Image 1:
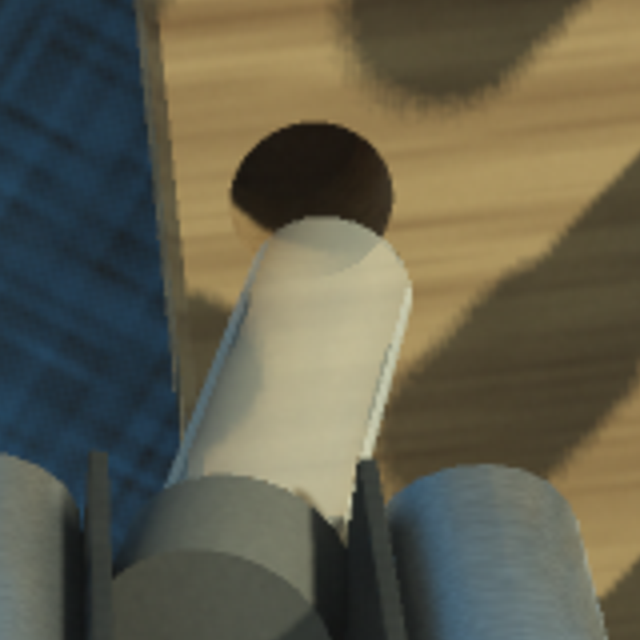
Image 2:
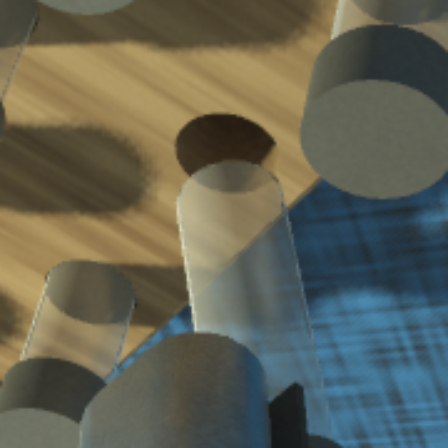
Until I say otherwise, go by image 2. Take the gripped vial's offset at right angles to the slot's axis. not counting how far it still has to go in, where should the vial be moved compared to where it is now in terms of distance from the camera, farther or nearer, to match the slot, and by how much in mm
farther, 3.5 mm
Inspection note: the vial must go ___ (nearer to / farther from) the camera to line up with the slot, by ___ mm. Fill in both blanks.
Farther from, 3.5 mm
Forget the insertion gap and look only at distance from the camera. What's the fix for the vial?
Move it away from the camera.
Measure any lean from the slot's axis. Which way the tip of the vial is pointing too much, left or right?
It points too much to the left.
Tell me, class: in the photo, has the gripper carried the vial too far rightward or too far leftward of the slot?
It has carried it too far rightward.
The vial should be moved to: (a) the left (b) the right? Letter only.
a
